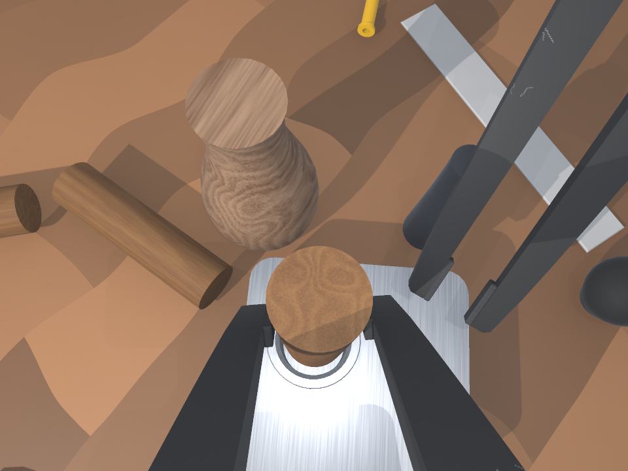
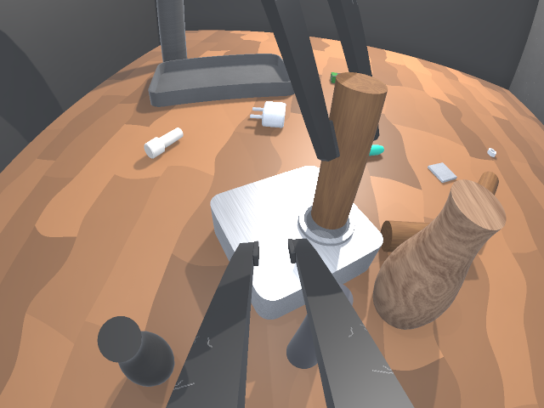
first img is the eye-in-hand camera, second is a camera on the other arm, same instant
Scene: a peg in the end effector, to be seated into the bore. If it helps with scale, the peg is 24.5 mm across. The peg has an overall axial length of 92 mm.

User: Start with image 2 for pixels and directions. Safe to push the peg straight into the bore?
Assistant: Yes. It's lined up and straight, so guide it straight in.
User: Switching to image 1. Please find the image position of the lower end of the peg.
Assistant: [314, 335]
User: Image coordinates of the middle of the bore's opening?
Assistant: [313, 339]
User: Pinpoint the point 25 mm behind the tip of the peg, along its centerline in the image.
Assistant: [315, 329]
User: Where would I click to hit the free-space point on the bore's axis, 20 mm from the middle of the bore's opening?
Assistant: [313, 335]
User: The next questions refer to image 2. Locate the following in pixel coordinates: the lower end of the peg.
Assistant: [329, 214]
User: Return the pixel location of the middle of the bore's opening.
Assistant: [327, 219]
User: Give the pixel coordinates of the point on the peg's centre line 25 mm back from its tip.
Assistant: [337, 187]
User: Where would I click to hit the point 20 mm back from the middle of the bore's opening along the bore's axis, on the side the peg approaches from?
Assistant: [333, 198]
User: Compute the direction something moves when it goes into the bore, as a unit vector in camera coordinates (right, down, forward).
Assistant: [-0.05, 0.69, 0.72]
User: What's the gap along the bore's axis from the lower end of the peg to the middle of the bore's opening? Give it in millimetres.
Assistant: 6.3 mm
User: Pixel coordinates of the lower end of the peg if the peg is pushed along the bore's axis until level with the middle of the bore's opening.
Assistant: [327, 221]
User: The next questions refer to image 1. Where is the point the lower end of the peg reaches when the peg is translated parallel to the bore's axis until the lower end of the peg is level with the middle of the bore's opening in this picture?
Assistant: [314, 337]
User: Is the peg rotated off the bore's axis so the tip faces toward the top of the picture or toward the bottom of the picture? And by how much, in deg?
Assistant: 0 degrees
